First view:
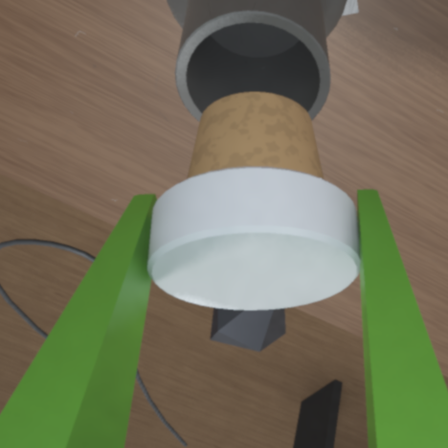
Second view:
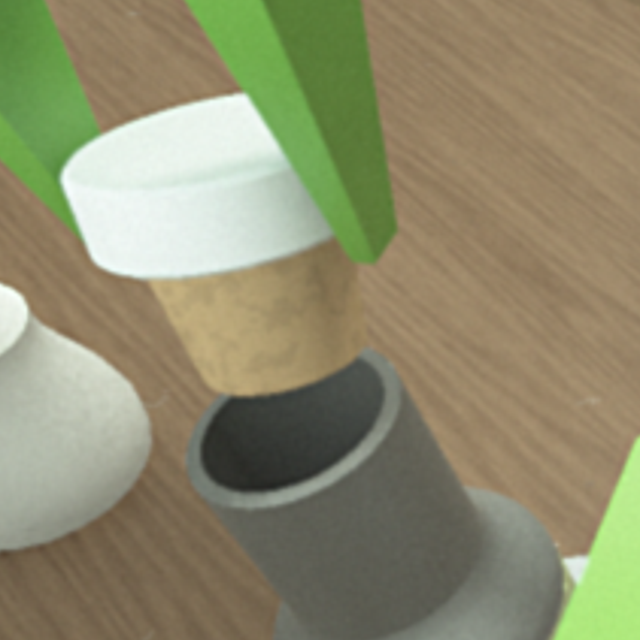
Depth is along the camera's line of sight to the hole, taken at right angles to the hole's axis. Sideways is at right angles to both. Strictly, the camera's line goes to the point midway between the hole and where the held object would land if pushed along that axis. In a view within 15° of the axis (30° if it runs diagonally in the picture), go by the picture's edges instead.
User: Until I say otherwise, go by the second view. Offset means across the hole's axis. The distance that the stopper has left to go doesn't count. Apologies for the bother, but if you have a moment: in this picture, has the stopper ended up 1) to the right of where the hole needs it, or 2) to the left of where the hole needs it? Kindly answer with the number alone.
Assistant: 1

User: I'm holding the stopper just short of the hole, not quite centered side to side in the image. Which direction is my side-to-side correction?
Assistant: Leftward.

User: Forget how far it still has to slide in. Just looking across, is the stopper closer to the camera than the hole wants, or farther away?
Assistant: farther away

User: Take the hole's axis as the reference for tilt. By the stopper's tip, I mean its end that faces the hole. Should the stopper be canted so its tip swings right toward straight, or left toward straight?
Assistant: Right

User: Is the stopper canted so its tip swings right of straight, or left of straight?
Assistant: Left

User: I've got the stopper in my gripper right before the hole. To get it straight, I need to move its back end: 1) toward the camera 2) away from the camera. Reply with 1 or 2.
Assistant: 1
